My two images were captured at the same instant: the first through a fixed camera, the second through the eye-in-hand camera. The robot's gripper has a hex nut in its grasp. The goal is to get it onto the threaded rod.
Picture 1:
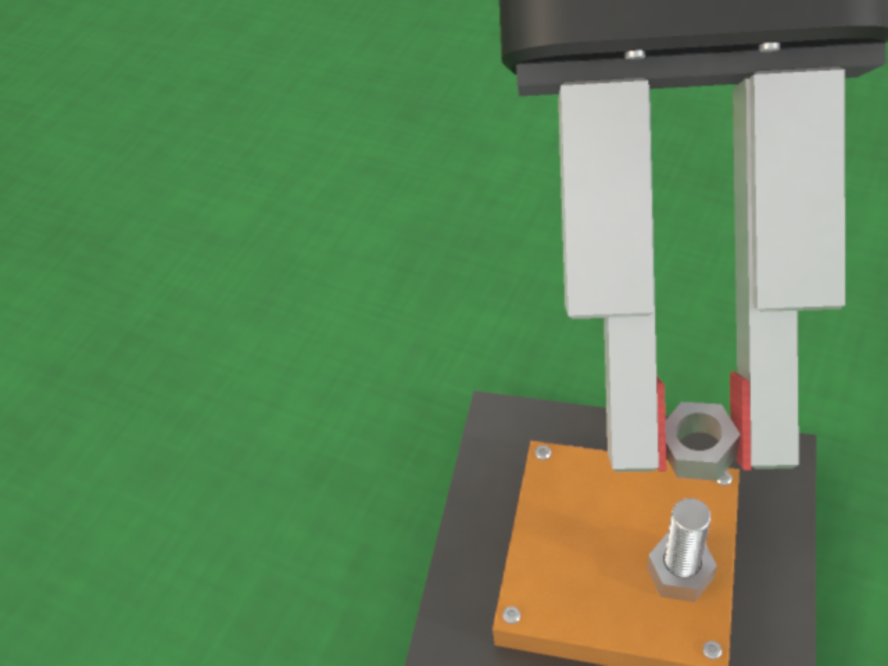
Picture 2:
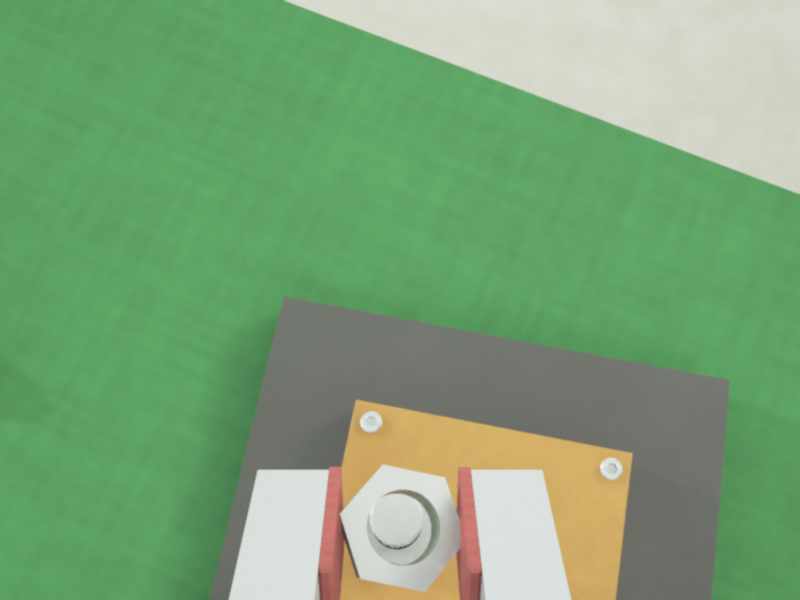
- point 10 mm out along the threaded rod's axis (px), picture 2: (396, 515)
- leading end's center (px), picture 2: (396, 529)
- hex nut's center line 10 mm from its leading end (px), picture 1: (699, 431)
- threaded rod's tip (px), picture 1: (691, 514)
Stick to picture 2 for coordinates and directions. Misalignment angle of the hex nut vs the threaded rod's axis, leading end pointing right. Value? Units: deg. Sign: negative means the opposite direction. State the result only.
-7
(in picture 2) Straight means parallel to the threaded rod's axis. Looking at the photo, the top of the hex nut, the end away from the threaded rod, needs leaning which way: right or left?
left
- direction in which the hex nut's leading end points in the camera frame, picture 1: [0.21, 0.62, 0.76]
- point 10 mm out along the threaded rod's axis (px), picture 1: (694, 497)
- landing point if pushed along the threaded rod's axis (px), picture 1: (689, 504)
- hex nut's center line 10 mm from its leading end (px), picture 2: (403, 527)
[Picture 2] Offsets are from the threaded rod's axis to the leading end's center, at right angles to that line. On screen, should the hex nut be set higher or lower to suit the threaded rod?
higher
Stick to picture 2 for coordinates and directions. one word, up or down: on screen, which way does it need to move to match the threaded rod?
up
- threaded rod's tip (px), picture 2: (396, 517)
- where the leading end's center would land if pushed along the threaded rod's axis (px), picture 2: (397, 534)
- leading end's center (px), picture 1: (699, 450)
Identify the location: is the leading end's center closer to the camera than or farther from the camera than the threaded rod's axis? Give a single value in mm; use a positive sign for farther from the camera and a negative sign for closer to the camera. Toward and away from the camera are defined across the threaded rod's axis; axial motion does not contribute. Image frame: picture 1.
+3.3
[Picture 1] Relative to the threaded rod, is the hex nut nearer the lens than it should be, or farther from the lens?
Farther
